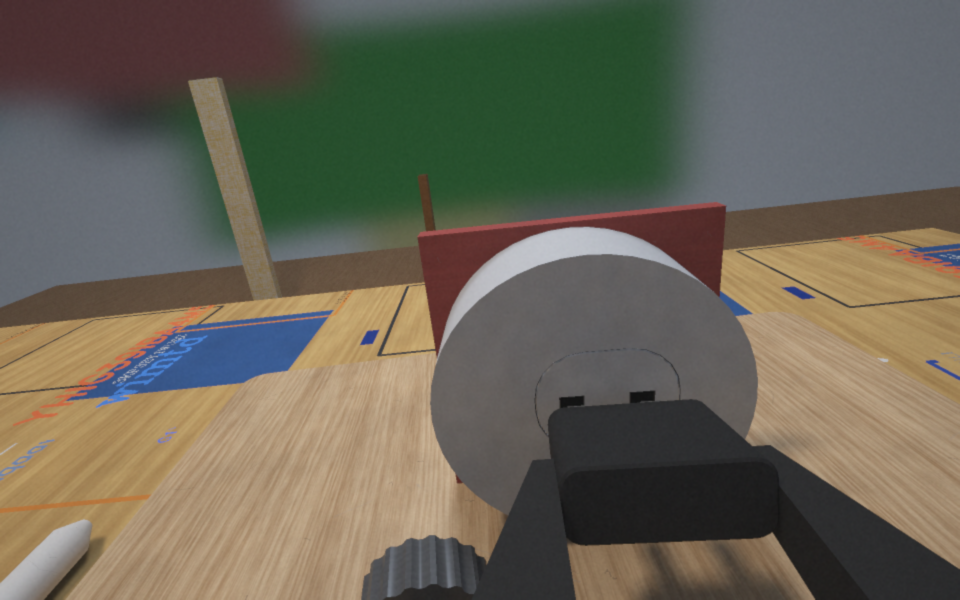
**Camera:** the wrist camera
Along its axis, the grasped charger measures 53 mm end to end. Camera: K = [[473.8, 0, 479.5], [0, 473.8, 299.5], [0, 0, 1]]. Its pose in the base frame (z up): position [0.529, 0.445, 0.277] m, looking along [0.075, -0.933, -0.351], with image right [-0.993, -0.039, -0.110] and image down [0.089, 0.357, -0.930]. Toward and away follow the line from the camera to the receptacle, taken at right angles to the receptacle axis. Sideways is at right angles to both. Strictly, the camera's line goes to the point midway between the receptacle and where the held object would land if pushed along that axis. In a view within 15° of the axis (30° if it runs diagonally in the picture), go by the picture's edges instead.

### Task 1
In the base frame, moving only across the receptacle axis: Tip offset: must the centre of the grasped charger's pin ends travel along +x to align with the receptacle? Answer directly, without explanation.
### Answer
Yes
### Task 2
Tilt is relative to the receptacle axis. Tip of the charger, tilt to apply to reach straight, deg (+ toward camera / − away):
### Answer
13°
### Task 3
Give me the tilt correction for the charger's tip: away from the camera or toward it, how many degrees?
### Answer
Toward the camera, 13°
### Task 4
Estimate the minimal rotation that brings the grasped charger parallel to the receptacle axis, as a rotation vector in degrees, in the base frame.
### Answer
[-14, 0, 1]
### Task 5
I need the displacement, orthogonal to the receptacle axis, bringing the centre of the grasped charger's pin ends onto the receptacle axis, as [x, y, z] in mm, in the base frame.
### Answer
[1.4, 0.0, 0.6]
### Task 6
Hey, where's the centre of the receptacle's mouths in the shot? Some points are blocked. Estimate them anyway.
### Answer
(607, 401)
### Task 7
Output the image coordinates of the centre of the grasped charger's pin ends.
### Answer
(613, 409)
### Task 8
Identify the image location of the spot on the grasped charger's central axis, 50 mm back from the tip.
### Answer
(663, 495)
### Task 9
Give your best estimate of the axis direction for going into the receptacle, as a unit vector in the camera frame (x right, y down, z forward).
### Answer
[0.04, -0.36, 0.93]
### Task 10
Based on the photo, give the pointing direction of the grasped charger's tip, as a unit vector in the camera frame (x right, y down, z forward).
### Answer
[0.07, -0.13, 0.99]
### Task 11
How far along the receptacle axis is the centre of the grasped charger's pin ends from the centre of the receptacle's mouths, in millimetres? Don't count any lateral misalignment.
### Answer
4 mm
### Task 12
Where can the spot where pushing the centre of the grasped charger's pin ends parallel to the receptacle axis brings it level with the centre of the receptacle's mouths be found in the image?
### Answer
(611, 402)
